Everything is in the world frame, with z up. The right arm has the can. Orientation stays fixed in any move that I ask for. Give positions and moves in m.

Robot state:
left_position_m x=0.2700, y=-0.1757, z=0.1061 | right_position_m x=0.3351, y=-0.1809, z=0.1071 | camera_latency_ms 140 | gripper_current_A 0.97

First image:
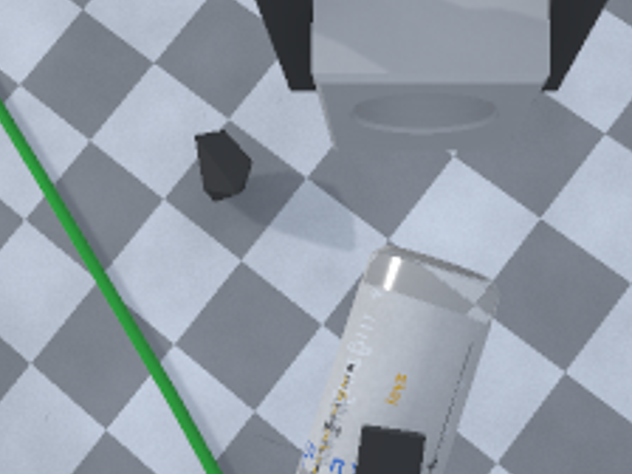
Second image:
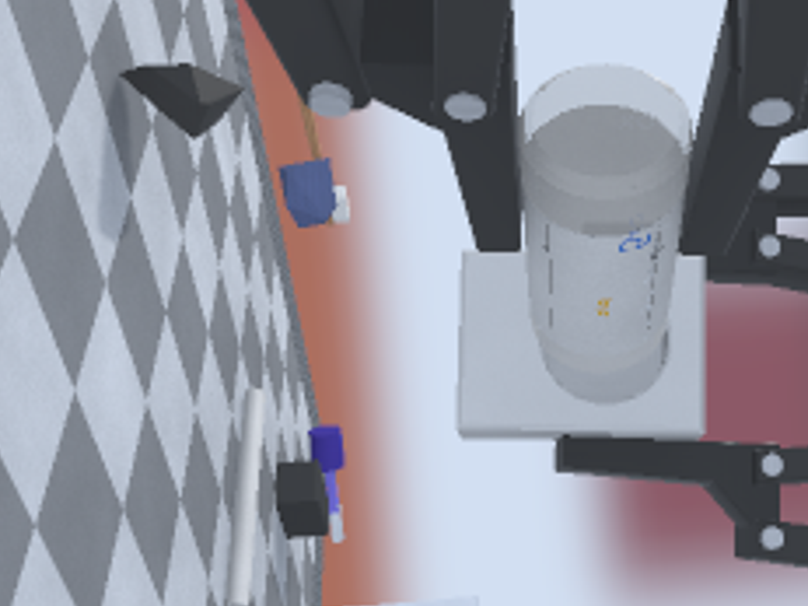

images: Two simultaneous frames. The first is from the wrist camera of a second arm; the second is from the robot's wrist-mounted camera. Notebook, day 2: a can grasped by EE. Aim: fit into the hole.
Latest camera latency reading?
140 ms
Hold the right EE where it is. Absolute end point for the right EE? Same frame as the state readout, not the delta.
x=0.3351, y=-0.1809, z=0.1071
